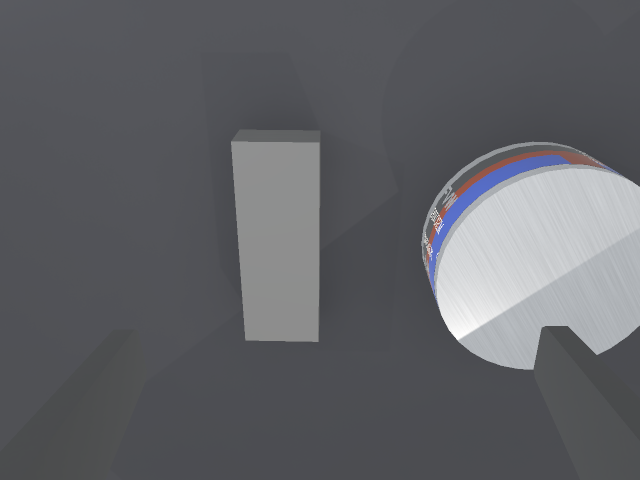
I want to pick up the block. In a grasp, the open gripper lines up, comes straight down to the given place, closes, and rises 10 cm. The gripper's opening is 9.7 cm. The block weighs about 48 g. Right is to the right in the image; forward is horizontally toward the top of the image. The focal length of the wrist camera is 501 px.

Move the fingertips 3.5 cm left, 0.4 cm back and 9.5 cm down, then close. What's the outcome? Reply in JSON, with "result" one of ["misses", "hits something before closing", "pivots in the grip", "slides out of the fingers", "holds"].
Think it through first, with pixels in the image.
Open fingertips: [137, 216] and [367, 212]
Their height above the table: 0.3 cm
Way in: clear.
The fingers overlap it by 1.5 cm from their tips.
Width at the pads: 3.3 cm
Once gripped, the pads press on it head-on.
Weight: about 48 g
Center of mass: [281, 241], 1.0 cm horizontally from the middle of where it's gripped
The pads can hold that.
Answer: {"result": "holds"}

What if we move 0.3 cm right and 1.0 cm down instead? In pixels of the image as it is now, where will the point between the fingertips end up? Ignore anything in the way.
[350, 325]

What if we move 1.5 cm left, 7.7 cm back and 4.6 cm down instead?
[295, 432]

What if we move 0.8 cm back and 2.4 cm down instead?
[336, 322]

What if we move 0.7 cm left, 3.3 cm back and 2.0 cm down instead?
[312, 392]

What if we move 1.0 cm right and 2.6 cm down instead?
[369, 293]

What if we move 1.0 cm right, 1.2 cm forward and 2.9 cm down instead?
[372, 252]
